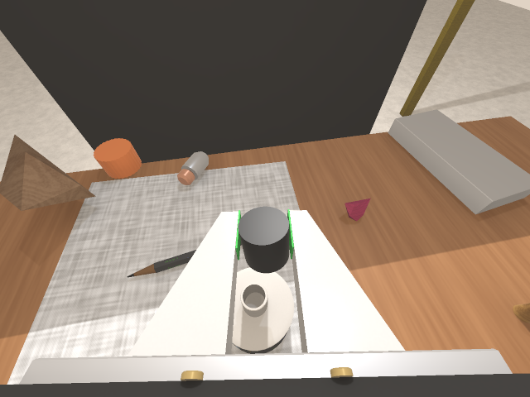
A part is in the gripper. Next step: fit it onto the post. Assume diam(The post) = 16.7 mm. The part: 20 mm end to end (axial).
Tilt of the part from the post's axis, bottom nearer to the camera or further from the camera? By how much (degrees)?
Nearer, 11°
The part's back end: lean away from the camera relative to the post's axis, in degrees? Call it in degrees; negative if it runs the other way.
+11
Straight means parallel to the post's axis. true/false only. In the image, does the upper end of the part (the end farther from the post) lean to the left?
true
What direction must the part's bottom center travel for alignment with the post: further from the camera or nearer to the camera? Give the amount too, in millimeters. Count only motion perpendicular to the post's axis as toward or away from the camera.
Nearer, 6.5 mm
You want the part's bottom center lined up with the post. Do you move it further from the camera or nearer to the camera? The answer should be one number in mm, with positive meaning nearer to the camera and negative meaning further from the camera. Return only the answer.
+6.5
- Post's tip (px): (254, 295)
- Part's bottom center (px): (267, 253)
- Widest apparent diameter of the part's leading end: 44 px
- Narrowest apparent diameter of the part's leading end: 38 px
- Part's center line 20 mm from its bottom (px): (263, 225)
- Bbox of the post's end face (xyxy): [240, 281, 267, 310]
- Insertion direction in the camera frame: [0.01, 0.61, 0.79]
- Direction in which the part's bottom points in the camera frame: [0.08, 0.74, 0.67]
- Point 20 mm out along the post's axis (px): (252, 285)
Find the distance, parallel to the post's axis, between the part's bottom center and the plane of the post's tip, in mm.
Can't tell exactly from nearly end-on: about 32 to 48 mm. A side view would help.
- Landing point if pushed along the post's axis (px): (267, 283)
